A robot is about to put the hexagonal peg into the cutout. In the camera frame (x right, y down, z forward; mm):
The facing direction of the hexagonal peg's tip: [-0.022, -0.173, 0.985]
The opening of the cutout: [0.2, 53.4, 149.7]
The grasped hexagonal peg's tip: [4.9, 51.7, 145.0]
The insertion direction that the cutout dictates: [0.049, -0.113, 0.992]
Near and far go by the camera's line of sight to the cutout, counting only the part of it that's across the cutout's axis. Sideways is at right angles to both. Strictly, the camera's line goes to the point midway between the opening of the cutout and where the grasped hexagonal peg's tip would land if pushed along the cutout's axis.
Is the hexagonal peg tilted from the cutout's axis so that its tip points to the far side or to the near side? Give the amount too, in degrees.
Near side, 3°
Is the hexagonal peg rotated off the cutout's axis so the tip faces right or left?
Left
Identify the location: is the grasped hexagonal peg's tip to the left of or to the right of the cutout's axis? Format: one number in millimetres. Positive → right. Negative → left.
4.7
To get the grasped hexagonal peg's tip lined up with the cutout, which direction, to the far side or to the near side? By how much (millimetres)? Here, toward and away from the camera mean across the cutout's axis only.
Far side, 2.5 mm
